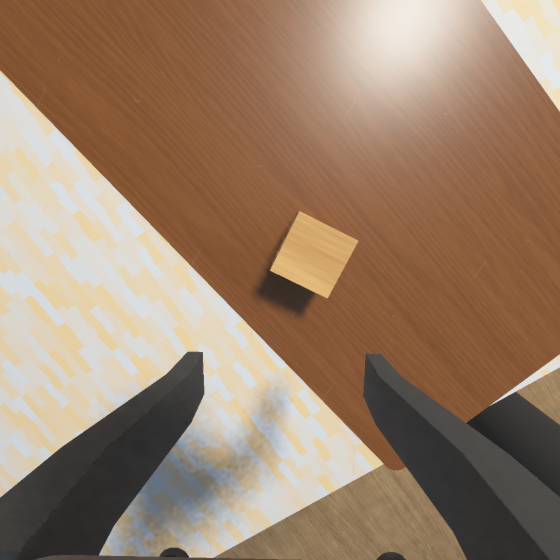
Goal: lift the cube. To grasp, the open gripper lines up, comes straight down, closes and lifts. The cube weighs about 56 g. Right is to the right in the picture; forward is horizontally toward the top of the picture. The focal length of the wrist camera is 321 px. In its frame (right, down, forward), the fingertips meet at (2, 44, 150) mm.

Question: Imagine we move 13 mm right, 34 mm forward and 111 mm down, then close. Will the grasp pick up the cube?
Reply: Yes

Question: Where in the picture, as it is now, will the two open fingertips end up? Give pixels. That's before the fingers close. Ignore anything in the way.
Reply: (253, 265) and (349, 266)

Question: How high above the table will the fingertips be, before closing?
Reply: 17 mm

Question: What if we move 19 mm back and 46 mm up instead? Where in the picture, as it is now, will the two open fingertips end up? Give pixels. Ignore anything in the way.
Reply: (172, 491) and (394, 495)

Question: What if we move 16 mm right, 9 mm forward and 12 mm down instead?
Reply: (240, 345) and (391, 347)

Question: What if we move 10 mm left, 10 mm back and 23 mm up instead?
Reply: (166, 423) and (352, 426)

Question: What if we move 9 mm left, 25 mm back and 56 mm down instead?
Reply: (213, 367) and (328, 368)

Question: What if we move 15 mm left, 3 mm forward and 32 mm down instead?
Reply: (190, 341) and (323, 342)

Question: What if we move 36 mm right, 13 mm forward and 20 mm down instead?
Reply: (281, 332) and (427, 334)

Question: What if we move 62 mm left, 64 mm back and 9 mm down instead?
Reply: (98, 475) and (238, 478)
